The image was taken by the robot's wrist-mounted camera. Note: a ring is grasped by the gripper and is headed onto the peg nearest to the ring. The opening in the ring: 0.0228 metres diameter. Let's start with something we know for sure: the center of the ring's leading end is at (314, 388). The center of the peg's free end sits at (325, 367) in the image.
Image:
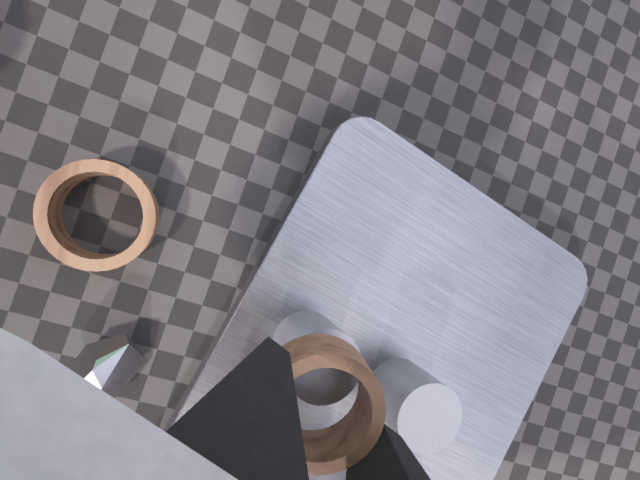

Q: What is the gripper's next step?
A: Swing the ring's tail end 7 deg right and 4 deg up in the image, pivoting on its leading end. Shift the ring 3 mm right and 4 mm up in the image. Then slide it straight on.
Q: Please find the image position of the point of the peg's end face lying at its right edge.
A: (361, 364)
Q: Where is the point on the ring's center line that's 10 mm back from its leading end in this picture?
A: (321, 407)
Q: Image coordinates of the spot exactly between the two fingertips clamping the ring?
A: (319, 402)
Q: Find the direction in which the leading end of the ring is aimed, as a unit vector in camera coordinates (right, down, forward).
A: [-0.15, -0.13, 0.98]
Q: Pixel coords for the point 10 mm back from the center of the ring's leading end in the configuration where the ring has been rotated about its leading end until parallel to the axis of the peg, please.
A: (325, 404)
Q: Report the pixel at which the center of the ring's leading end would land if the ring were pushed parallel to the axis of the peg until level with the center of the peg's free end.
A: (312, 385)
